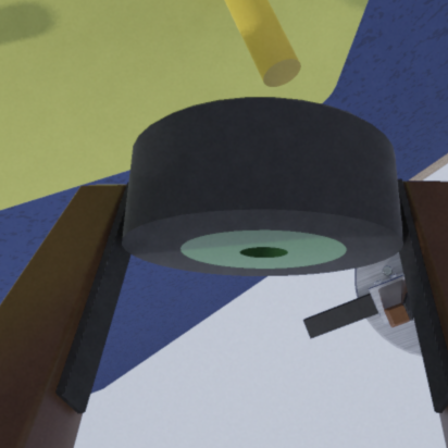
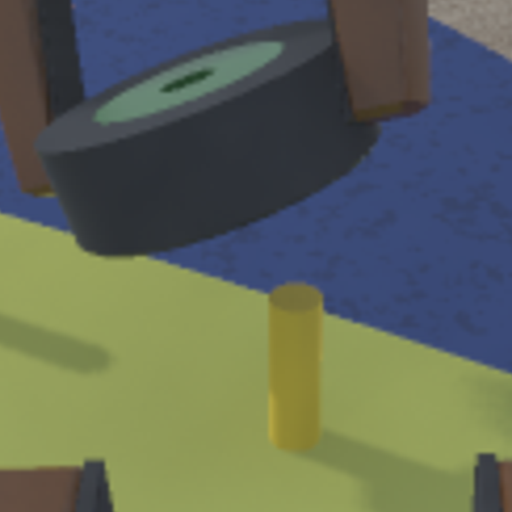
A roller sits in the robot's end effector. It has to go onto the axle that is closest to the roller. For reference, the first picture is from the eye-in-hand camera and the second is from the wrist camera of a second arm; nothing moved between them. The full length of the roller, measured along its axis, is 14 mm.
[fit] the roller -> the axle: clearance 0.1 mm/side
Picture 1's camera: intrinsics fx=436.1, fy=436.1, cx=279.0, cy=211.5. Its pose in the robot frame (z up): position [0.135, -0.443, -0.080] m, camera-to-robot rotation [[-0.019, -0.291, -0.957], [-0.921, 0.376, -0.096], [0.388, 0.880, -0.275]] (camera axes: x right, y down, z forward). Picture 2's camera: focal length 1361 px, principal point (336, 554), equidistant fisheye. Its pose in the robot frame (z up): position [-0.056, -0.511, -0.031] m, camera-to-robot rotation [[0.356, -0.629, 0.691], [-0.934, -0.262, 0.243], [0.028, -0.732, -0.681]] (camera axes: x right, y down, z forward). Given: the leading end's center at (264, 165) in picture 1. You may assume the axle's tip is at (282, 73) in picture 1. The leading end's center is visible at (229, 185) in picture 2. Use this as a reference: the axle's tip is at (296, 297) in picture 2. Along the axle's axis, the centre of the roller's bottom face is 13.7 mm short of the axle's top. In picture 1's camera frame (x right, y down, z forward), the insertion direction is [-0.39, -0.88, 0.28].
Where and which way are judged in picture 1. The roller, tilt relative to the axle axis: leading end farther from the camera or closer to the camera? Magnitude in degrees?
farther, 6°
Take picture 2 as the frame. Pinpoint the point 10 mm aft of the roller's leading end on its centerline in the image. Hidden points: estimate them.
(198, 108)
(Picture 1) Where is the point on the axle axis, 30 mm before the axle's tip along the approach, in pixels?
(363, 239)
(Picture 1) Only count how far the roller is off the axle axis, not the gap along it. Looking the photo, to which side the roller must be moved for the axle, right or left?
Right
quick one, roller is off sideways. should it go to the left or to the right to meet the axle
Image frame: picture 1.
to the right
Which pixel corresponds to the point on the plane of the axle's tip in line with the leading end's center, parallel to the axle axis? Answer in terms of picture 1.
(232, 92)
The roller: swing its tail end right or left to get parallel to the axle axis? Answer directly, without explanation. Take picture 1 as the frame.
right
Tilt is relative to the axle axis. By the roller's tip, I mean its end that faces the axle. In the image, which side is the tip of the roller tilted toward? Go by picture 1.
Right
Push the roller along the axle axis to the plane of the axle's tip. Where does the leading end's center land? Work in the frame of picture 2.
(230, 283)
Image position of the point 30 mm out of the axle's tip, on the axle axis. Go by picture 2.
(299, 68)
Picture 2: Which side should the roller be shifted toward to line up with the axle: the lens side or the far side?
the lens side
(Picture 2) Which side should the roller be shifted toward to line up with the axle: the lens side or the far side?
the lens side
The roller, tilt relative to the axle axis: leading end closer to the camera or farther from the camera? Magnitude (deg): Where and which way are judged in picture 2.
closer, 11°
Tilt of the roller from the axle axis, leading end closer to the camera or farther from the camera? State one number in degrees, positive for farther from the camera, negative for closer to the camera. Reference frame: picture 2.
-11
